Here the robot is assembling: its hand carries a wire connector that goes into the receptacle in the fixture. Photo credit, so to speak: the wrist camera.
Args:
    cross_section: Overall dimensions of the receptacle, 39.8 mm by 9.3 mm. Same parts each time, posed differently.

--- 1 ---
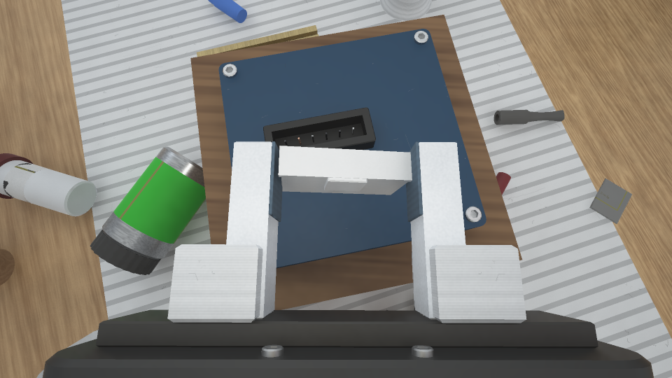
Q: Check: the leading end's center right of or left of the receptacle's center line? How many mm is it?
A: 5.7 mm right
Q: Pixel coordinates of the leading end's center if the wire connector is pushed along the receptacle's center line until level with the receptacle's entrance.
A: (337, 191)
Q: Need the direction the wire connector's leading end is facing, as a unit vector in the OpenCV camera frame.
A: [-0.14, 0.24, 0.96]

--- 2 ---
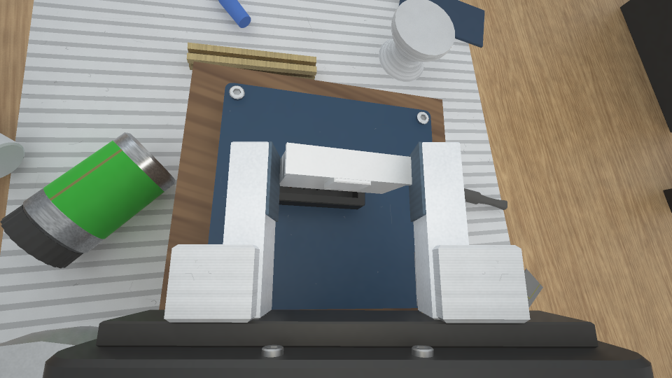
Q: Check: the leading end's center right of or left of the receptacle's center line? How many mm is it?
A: 2.7 mm right
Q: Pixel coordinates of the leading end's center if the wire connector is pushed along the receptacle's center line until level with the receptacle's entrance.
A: (319, 193)
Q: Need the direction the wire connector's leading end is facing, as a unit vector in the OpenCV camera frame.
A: [-0.31, 0.17, 0.94]

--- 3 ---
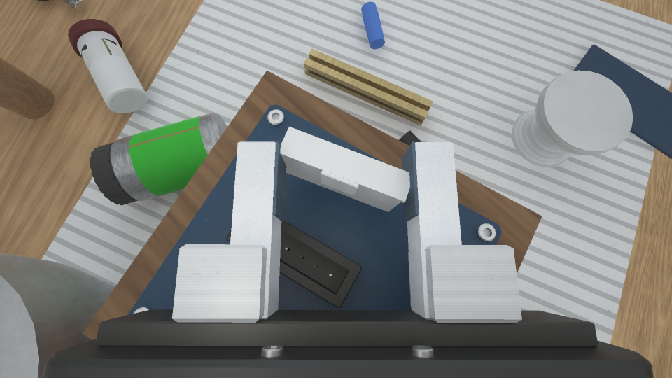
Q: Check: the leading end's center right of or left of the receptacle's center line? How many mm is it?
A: 16.8 mm right
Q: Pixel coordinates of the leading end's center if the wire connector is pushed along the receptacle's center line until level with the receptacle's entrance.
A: (341, 182)
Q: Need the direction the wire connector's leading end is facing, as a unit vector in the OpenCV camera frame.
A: [-0.05, 0.24, 0.97]

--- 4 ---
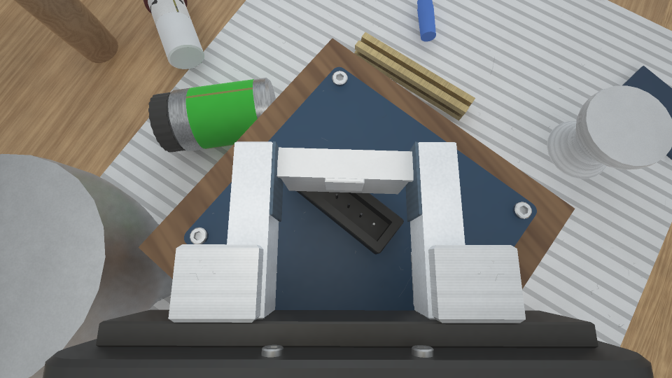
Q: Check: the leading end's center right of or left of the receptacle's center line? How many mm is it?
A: 0.2 mm right
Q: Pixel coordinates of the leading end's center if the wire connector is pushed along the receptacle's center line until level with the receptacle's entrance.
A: (343, 185)
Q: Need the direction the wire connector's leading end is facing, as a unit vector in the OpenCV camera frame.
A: [0.00, 0.22, 0.97]

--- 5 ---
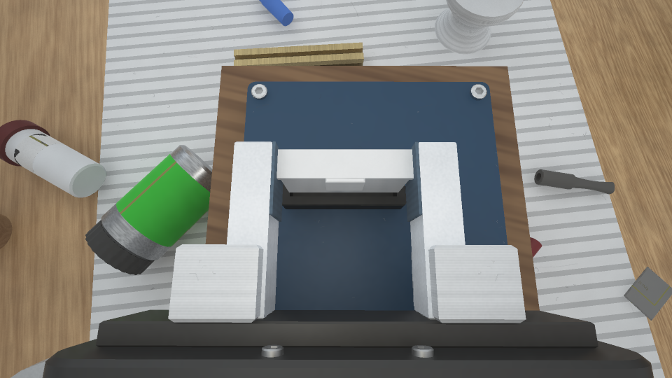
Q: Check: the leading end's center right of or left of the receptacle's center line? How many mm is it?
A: 0.0 mm
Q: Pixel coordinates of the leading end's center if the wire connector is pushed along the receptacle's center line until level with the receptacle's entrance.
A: (343, 184)
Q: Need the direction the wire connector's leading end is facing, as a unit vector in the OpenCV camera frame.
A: [0.00, 0.23, 0.97]

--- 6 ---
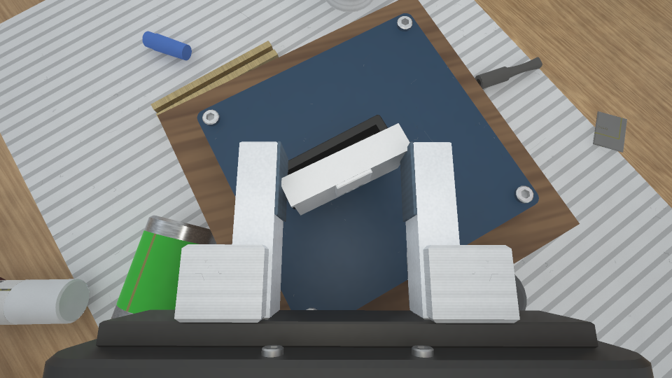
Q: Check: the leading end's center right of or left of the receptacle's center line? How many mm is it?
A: 3.4 mm right
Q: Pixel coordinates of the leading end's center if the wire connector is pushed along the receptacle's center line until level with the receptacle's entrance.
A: (344, 182)
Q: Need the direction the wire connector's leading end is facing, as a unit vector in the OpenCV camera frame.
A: [0.00, 0.23, 0.97]

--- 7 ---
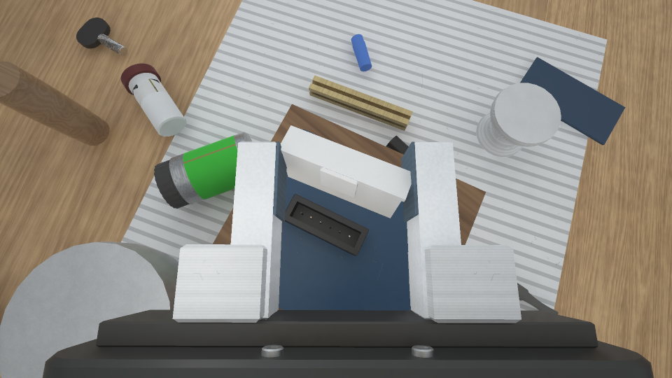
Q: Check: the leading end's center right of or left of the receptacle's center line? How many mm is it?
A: 8.5 mm right
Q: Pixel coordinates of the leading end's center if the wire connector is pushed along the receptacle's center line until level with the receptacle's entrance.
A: (340, 215)
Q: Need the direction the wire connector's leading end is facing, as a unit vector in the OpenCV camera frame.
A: [-0.02, 0.36, 0.93]

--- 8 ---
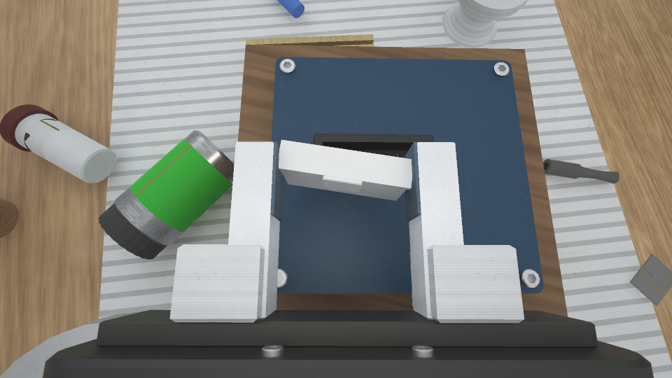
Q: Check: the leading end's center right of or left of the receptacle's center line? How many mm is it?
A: 8.1 mm left
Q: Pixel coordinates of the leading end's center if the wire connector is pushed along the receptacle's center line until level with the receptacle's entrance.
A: (343, 183)
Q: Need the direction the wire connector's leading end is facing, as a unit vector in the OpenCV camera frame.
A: [0.00, 0.23, 0.97]
